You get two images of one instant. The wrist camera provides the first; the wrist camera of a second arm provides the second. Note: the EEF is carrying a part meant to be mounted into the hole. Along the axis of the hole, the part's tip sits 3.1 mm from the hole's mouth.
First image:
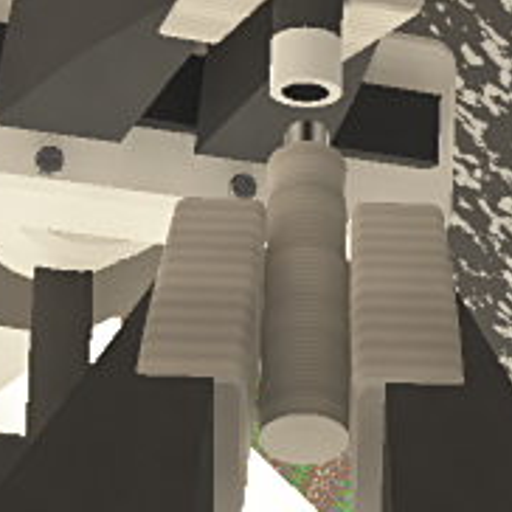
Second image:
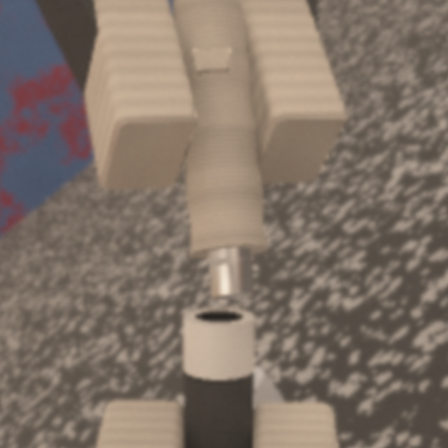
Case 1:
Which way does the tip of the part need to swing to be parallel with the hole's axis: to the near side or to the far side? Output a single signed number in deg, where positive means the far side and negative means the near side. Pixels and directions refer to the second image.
20.6
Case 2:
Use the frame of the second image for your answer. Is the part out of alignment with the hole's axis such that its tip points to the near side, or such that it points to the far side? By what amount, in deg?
near side, 20.6°
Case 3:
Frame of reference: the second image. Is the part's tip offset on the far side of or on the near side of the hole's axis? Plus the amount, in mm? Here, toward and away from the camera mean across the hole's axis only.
near side, 4 mm
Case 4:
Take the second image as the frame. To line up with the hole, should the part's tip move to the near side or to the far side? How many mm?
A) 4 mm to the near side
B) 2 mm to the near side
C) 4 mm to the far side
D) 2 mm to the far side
C
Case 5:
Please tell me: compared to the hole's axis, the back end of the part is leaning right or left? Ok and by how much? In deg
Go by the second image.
left, 5.5°
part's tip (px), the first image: x=307, y=134
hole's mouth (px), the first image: x=305, y=92
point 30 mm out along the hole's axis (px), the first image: x=296, y=389
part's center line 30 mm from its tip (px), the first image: x=304, y=387
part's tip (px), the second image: x=233, y=296
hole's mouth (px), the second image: x=219, y=316
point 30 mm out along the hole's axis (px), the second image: x=221, y=46
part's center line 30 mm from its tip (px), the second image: x=210, y=36
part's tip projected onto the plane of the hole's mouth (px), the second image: x=233, y=325
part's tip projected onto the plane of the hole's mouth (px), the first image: x=308, y=107
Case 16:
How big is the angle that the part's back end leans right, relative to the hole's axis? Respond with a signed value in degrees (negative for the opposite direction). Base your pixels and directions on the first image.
0.8
